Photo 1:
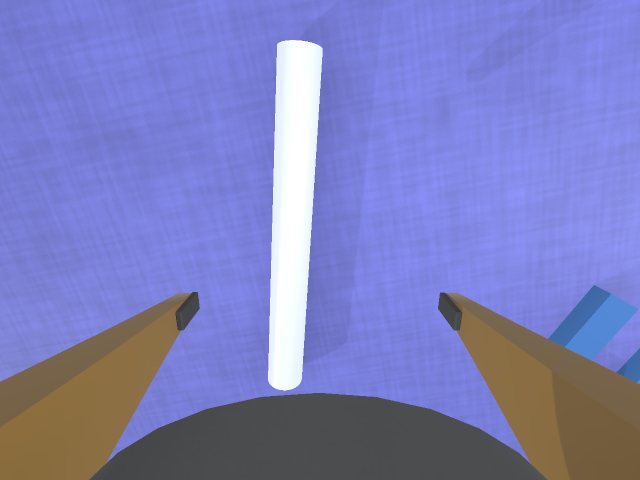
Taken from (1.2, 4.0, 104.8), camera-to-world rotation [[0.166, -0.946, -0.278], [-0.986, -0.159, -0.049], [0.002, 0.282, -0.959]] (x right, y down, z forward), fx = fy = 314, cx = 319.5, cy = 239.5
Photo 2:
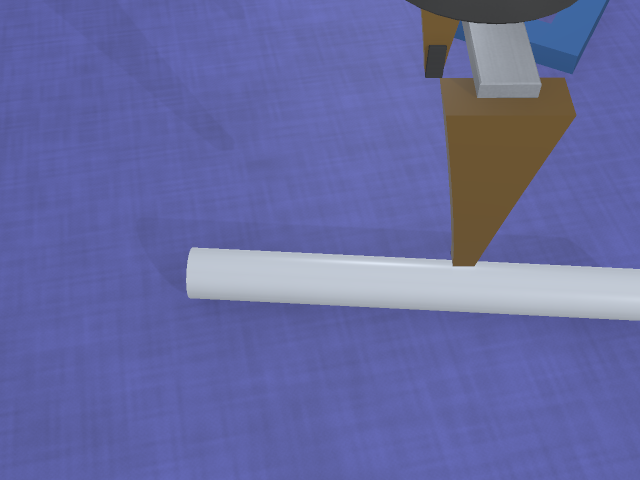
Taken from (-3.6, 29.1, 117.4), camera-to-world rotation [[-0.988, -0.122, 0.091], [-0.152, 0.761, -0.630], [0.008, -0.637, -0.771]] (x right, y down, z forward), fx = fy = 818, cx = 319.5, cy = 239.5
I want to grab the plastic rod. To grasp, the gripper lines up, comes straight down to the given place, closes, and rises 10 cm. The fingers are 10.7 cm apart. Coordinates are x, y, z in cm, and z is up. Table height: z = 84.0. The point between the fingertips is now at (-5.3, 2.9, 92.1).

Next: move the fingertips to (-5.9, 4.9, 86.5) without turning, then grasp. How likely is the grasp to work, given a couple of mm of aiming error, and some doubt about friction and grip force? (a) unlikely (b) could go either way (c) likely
a
